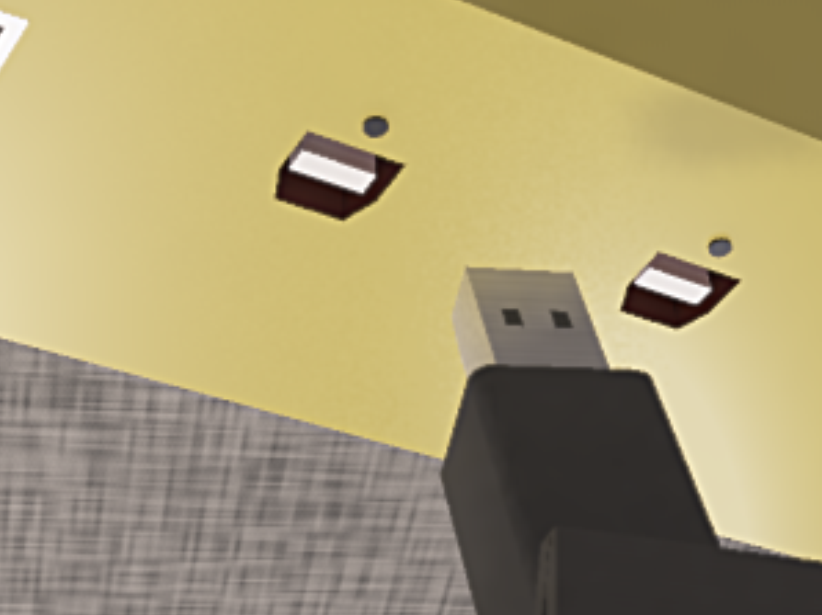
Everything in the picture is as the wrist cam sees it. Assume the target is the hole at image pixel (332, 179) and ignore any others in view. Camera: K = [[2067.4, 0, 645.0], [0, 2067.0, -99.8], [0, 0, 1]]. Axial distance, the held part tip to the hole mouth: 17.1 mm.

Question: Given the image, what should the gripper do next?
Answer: Swing the held part's rear end 8° left and 11° to the far side, pivoting on its tip. Twist it 16° clockwise, as seen from its rear end. Shift the held part 12.3 mm left and 3.7 mm to the far side. Then push it straight in.
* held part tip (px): (507, 308)
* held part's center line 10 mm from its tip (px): (538, 402)
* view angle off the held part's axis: 41°
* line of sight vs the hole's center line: 47°
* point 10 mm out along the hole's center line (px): (334, 279)
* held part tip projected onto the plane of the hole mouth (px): (490, 135)
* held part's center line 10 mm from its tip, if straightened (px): (518, 425)
